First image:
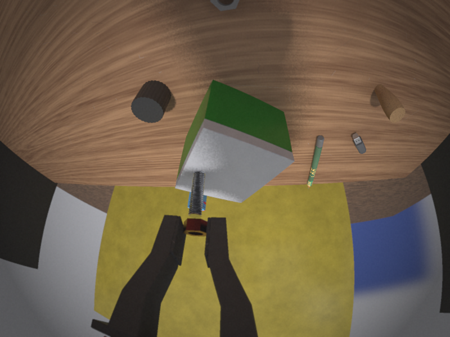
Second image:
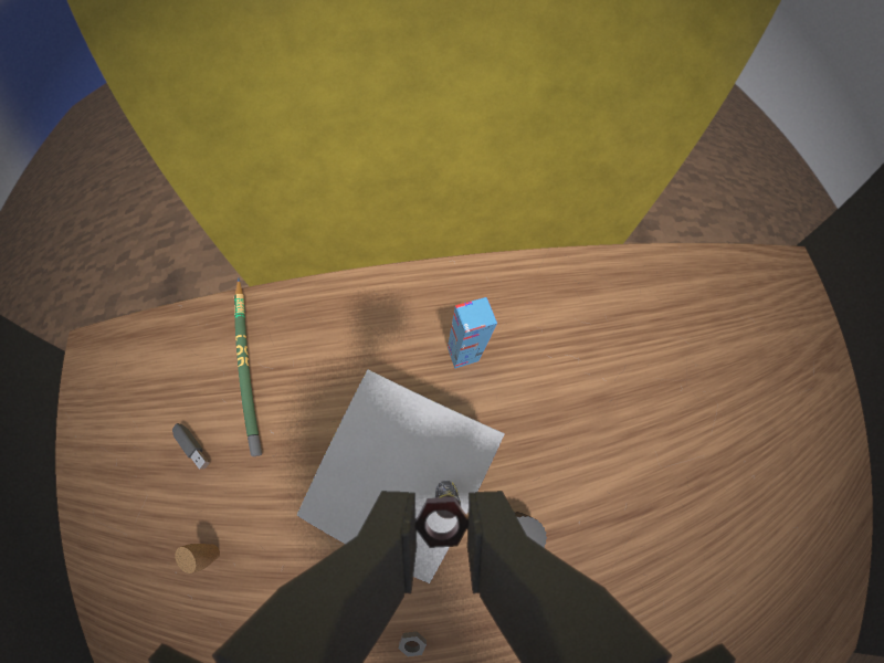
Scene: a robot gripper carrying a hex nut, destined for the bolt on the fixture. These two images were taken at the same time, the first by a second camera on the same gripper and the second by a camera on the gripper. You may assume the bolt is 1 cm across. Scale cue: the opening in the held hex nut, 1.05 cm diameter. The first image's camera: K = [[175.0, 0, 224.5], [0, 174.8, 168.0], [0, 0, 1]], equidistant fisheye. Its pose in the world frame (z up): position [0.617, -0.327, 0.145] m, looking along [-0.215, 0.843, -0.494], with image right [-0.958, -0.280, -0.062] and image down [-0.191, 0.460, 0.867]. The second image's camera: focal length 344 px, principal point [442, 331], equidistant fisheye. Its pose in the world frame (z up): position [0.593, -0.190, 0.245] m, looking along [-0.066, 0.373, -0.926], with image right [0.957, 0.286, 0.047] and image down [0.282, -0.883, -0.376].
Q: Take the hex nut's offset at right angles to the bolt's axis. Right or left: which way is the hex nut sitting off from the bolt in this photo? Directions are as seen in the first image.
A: right

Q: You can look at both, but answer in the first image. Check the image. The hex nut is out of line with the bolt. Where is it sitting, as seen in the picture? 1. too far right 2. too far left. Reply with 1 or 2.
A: 1

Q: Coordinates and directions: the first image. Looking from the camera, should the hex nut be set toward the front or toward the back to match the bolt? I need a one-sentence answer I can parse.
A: It should be set toward the back.

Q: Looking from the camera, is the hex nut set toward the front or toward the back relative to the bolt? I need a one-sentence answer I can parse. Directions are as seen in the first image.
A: It is set toward the front.

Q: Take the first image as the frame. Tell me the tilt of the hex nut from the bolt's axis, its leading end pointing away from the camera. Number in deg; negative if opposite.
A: 0
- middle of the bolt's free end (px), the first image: [194, 216]
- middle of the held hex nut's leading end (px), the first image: [196, 221]
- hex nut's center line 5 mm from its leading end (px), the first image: [196, 228]
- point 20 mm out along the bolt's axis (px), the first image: [192, 243]
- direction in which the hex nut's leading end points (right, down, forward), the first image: [0.02, -0.82, 0.57]
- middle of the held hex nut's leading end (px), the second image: [441, 518]
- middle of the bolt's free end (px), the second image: [447, 506]
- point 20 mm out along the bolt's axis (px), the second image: [449, 520]
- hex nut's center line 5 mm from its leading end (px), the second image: [441, 522]
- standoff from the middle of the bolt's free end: 5 mm
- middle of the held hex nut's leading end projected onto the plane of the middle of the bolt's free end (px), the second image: [441, 515]
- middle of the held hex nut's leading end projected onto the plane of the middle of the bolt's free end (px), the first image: [197, 214]

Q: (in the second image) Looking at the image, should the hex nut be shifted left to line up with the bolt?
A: No

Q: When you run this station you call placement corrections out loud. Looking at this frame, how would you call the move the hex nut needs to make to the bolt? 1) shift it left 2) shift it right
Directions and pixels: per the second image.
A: 2
